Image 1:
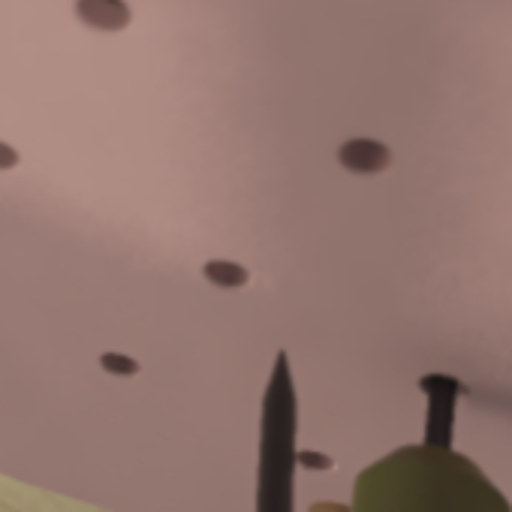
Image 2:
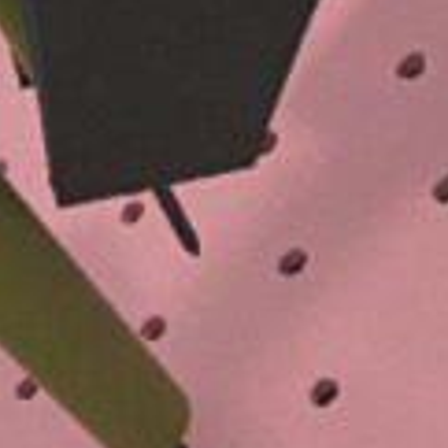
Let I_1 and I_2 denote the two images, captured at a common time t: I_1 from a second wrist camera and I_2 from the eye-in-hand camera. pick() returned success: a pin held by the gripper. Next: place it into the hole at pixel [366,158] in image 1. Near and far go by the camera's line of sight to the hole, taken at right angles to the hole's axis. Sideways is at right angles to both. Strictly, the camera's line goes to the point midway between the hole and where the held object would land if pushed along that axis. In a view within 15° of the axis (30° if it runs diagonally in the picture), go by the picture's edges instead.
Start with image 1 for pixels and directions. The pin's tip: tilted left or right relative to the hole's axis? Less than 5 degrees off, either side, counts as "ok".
Left

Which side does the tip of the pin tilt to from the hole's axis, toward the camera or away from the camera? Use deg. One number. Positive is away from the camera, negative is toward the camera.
2

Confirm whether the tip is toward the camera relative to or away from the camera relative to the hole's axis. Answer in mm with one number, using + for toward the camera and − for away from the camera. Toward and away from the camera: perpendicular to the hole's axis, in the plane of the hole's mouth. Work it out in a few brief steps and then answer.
Image 1: tip at (282, 351), hole at (366, 158)
Image 2: tip at (198, 257), hole at (292, 262)
Let g be the gap along the axis, d the offset away from image 1's camera, and s the offset to the right in image 1
s ≈ -2.6 mm
In image 1 it looks 11.2 mm out along the axis: 0.81 g + 0.59 d + 0.01 s = 11.2
In image 2 it looks -8.1 mm across the axis (right is positive): -0.98 d + 0.21 s = -8.1
Solving: g = 8.2 mm, d = 7.7 mm
Answer: -7.7
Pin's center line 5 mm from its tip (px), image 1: (277, 441)
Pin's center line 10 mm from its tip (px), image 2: (169, 204)
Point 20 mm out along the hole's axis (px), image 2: (223, 141)
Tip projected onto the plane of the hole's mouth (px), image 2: (227, 300)
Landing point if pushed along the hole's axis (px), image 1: (309, 223)
